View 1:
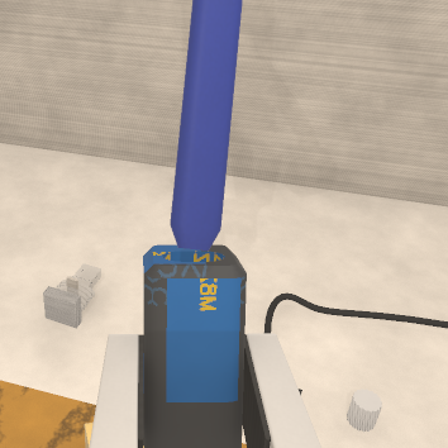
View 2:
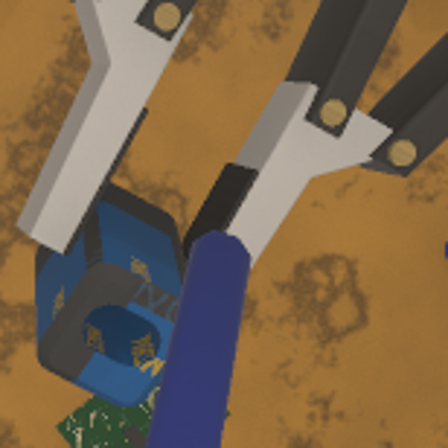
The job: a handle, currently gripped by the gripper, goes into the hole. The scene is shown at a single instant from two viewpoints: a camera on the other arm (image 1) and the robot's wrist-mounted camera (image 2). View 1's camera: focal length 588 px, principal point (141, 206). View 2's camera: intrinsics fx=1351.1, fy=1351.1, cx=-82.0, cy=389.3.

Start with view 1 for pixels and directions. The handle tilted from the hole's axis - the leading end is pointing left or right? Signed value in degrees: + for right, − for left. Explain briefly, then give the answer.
Leading end at (193, 249)
30 mm back along its center line: (209, 85)
If it were straight, that would be at (195, 78)
The difference has a component of 14.4 px right
At about 5.68 px/mm, that's 14.4 / 5.68 = 2.5 mm
Its tail end leans asin(2.5 / 30) = 5° that way, so its leading end points left
Answer: -5
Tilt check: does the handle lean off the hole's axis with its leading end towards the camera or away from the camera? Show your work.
If it were straight, the handle would be seen about 76° from end-on
It's seen about 90° from end-on
Its tail end leans 90 - 76 = 14° away from the camera, so its leading end points towards the camera
Answer: towards
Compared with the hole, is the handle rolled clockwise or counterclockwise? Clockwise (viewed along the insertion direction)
counterclockwise
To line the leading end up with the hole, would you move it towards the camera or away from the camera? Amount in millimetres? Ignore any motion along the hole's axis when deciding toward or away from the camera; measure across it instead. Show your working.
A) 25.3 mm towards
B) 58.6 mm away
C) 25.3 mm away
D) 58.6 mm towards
View 1: leading end at (193, 249), hole at (193, 256)
View 2: leading end at (223, 241), hole at (121, 335)
Let g be the gap along the axis, d the offset away from view 1's camera, and s the offset to the right in view 1
s ≈ -0.1 mm
In view 1 it looks 1.2 mm out along the axis: 0.97 g + 0.25 d = 1.2
In view 2 it looks 17.5 mm across the axis (right is positive): -0.69 d - 0.72 s = 17.5
Solving: g = 7.7 mm, d = -25.3 mm
Answer: C
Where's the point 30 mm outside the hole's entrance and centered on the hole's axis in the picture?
(195, 121)
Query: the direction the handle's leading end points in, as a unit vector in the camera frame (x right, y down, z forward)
[-0.10, 0.99, -0.07]
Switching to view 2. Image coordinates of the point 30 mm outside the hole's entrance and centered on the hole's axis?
(132, 426)
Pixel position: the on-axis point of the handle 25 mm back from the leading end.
(205, 332)
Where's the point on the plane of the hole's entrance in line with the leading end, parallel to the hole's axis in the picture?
(217, 221)
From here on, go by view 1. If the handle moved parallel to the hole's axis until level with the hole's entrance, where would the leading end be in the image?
(192, 291)
